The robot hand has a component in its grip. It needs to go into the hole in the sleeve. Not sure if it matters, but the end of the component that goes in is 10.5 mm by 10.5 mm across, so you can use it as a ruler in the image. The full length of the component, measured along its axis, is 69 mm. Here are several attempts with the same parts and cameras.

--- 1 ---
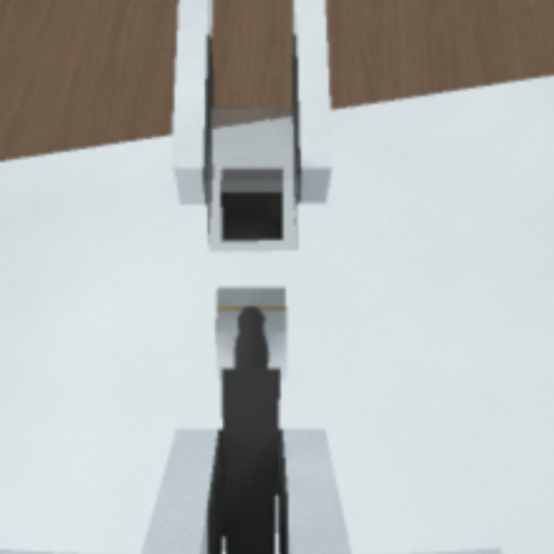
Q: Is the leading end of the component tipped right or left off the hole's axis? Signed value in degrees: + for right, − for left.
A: 0
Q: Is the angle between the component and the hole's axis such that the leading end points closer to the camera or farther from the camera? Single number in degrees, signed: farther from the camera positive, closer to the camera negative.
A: 0
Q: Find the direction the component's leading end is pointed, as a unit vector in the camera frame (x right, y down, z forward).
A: [0.00, -0.55, 0.84]

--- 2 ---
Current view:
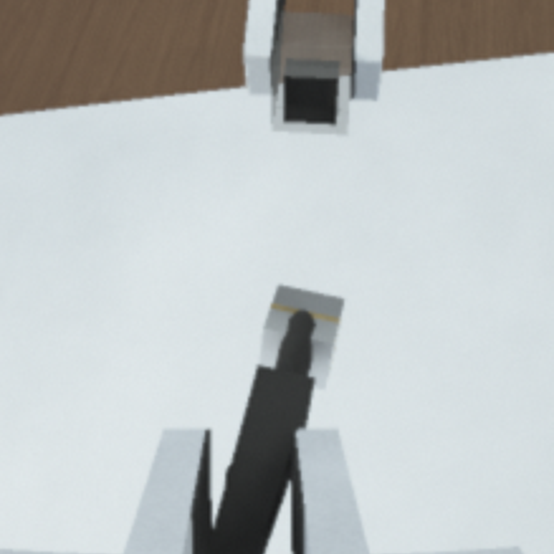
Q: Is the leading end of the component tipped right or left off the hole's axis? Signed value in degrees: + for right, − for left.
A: 8
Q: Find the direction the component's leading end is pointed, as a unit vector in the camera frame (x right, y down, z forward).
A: [0.24, -0.53, 0.81]

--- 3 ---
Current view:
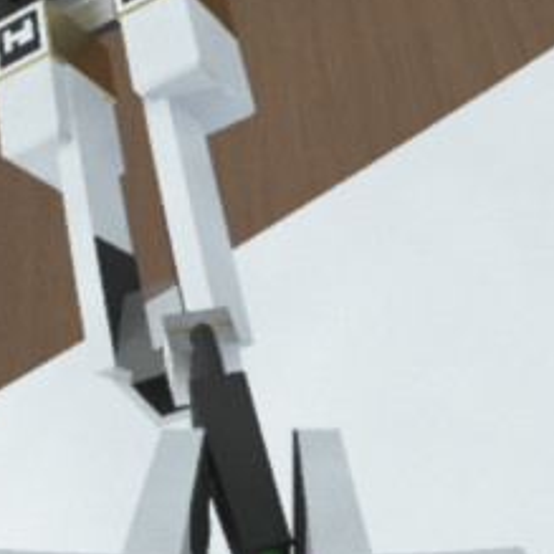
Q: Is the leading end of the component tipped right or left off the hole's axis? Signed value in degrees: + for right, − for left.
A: -12
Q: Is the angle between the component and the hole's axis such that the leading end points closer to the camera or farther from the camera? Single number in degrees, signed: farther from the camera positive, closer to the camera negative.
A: 10
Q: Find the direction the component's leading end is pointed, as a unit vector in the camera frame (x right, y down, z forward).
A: [-0.23, -0.40, 0.89]

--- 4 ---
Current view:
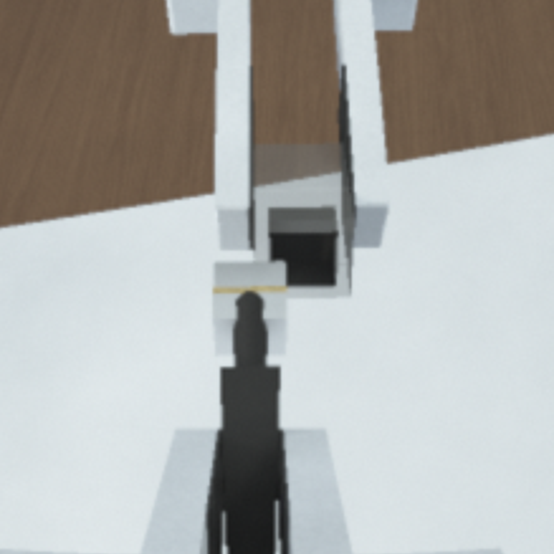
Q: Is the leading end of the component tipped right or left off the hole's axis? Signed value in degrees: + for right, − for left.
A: 0
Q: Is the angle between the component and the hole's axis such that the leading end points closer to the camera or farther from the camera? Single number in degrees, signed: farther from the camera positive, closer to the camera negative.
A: -18
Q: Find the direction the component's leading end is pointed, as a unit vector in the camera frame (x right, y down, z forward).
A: [-0.01, -0.72, 0.69]

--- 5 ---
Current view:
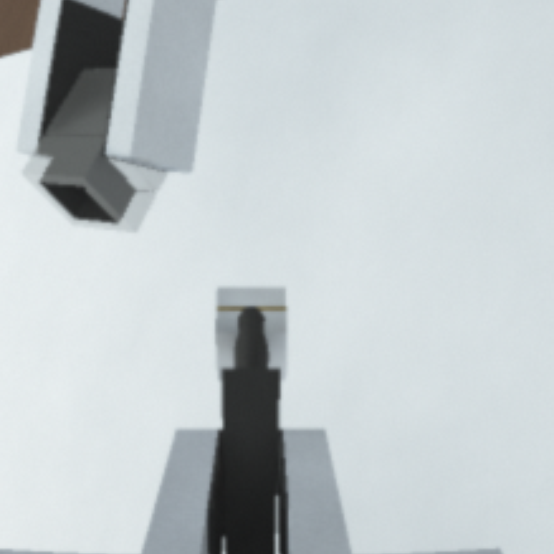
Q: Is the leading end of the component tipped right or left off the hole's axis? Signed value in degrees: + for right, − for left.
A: -13
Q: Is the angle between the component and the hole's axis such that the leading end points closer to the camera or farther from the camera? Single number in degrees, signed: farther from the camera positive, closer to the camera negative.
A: 29
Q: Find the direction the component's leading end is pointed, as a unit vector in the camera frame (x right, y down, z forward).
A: [0.00, -0.55, 0.84]

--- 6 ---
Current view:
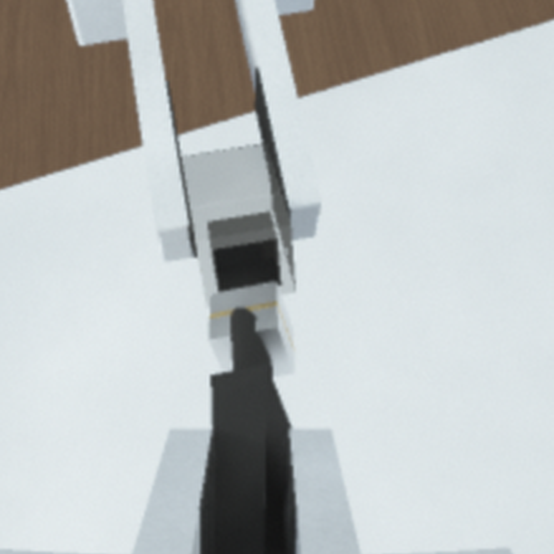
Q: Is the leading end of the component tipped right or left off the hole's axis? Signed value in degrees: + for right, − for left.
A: 9
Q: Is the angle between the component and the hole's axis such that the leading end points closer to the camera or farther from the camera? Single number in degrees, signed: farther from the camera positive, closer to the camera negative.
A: 3
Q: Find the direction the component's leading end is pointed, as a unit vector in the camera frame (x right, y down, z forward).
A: [0.00, -0.55, 0.84]

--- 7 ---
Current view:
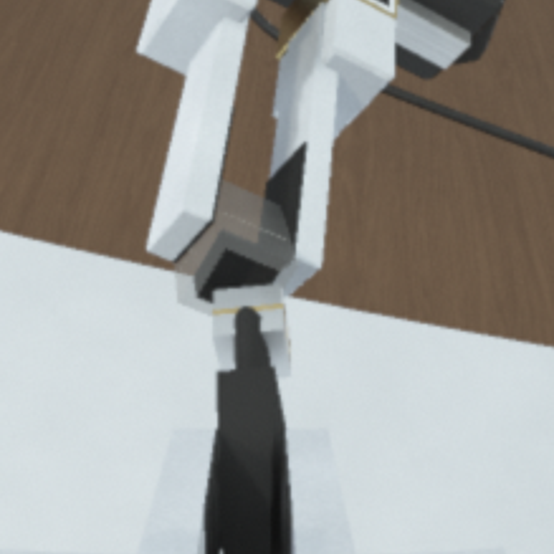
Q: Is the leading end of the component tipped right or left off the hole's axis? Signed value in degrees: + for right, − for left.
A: 9
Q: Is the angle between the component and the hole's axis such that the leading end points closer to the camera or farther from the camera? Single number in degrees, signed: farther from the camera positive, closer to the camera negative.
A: -10
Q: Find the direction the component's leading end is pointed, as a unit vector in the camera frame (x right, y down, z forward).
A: [0.00, -0.55, 0.84]

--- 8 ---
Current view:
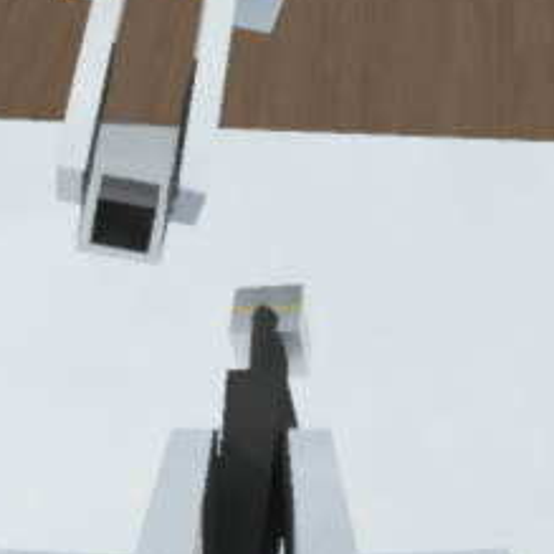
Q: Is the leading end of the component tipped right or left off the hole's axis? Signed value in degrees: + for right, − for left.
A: 5
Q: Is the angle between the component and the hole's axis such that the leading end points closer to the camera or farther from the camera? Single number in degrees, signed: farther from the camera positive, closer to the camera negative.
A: -2
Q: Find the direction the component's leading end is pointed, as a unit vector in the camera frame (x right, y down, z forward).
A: [0.09, -0.56, 0.83]
